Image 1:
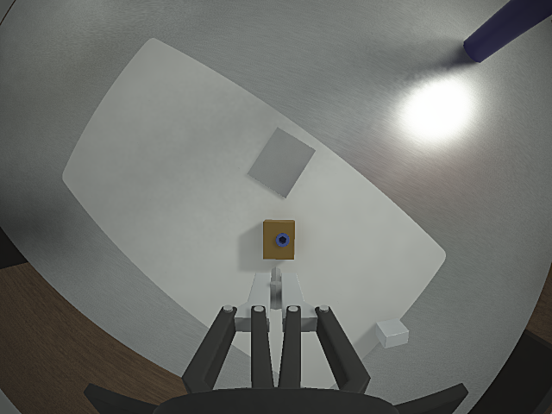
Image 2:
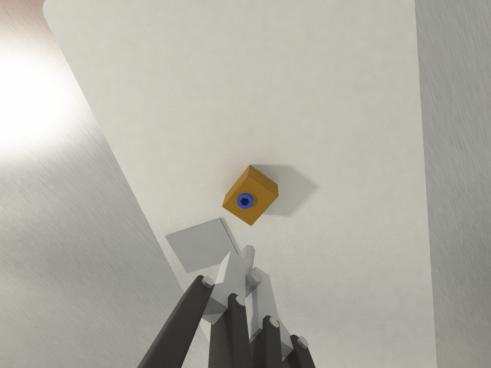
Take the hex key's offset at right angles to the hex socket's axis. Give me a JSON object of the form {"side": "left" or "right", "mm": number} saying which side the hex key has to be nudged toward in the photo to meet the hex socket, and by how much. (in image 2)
{"side": "left", "mm": 7.6}
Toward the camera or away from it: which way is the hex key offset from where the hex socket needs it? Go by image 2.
Toward
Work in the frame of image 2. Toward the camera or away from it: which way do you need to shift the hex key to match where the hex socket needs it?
Away
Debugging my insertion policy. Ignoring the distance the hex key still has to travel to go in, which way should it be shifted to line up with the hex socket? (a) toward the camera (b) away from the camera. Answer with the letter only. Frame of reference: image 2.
b
